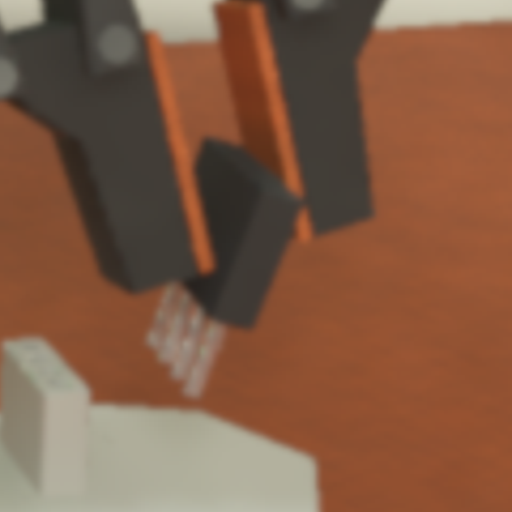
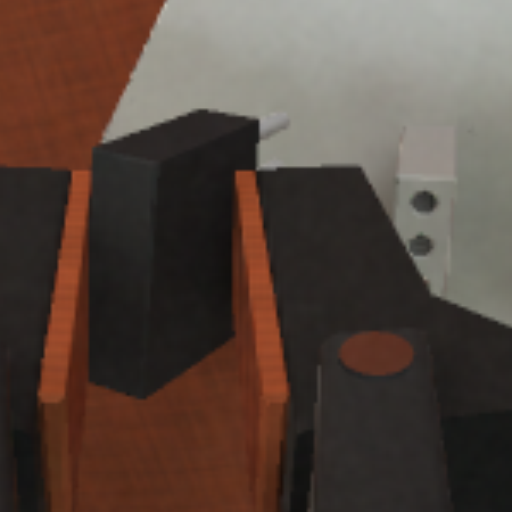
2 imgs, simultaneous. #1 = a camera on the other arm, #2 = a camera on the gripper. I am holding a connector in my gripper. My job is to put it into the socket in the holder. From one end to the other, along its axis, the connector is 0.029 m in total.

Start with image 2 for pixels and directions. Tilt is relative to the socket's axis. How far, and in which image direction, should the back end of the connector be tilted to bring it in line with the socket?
17° to the right

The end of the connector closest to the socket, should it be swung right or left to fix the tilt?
It should be swung left.

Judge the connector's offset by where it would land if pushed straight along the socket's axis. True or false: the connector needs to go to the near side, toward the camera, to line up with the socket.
False

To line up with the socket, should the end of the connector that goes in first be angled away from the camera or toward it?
toward

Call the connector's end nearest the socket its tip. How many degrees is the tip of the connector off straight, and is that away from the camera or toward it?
4°, away from the camera
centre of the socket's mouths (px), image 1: (44, 363)
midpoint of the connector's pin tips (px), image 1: (172, 368)
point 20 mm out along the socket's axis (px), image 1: (50, 218)
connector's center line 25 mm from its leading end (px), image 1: (242, 195)
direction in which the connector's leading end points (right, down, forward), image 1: [-0.34, 0.92, 0.20]
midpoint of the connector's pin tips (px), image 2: (275, 191)
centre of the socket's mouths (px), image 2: (418, 268)
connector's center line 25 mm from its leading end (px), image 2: (142, 264)
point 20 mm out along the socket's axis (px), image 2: (406, 370)
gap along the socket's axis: 1 mm
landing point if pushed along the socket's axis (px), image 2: (277, 186)
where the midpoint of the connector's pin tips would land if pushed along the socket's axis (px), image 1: (171, 378)

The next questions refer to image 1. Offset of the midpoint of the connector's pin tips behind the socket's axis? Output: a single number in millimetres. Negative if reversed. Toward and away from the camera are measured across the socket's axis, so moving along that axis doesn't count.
-3

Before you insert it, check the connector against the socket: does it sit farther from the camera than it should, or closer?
Closer
